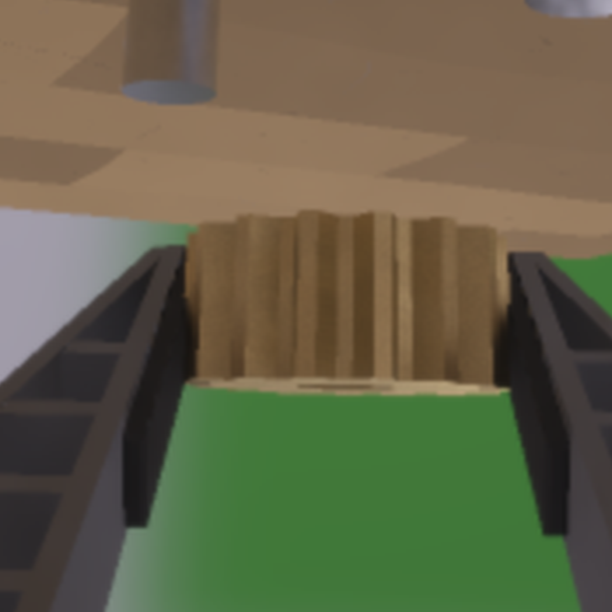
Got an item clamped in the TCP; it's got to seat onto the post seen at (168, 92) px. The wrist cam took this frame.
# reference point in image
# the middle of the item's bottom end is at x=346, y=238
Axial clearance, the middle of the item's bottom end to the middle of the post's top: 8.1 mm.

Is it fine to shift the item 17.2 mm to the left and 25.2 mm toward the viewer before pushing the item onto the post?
Yes. It's already straight, so go ahead.
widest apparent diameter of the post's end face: 95 px
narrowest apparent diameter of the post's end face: 24 px
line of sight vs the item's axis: 81°
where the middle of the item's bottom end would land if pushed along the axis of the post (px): x=347, y=160
